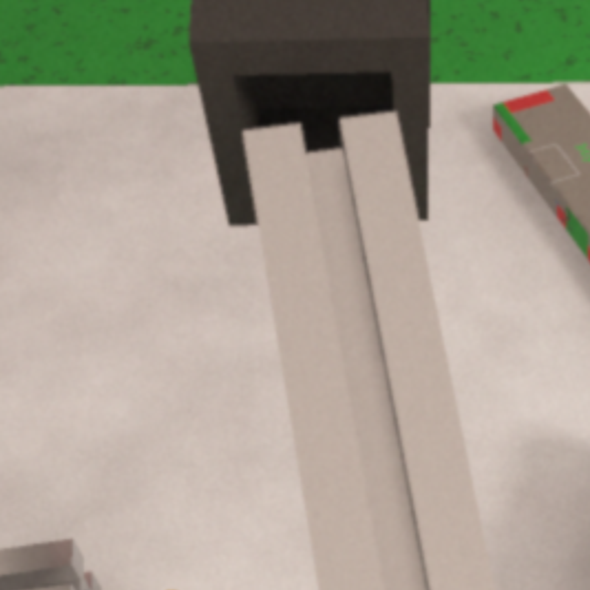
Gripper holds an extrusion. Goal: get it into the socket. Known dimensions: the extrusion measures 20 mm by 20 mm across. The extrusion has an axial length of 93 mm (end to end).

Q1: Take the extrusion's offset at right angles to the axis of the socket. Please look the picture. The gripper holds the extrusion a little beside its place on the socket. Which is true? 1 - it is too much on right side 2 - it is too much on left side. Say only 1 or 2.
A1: 1
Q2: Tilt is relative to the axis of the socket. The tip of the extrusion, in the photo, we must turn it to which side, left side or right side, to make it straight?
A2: right
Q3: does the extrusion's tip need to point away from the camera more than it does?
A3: yes
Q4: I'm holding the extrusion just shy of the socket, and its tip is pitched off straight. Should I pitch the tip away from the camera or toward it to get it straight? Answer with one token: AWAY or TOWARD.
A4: AWAY
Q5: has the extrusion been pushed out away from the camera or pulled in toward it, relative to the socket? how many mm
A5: pulled in toward the camera, 2.0 mm
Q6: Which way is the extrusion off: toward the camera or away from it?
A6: Toward the camera, 2.0 mm.
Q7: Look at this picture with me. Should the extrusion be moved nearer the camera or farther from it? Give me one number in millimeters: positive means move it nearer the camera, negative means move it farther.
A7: -2.0 mm
